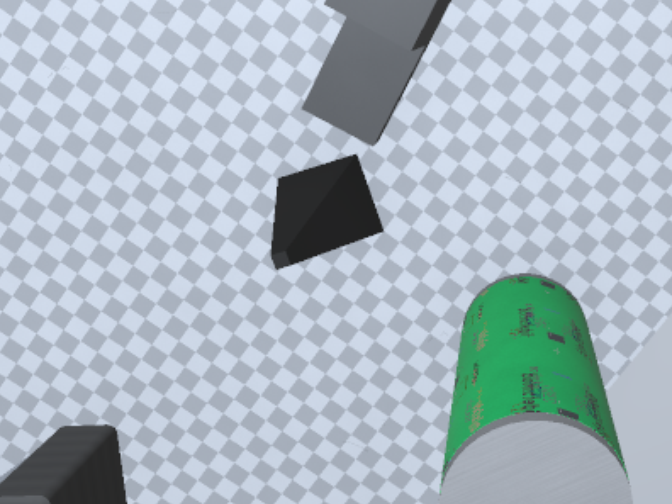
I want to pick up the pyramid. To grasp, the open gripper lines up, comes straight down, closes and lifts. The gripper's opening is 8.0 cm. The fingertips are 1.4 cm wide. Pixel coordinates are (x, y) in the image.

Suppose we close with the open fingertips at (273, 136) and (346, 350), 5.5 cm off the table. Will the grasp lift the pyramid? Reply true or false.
true
